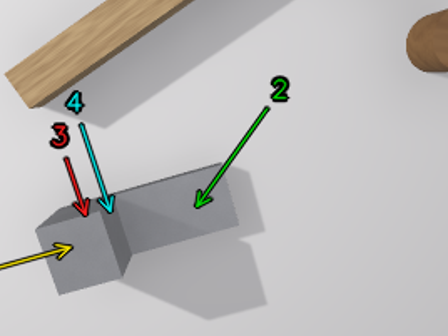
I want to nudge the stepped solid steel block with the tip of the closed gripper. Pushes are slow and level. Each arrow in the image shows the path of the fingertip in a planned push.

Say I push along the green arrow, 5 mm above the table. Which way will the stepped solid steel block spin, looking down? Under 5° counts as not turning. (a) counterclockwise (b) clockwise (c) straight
b
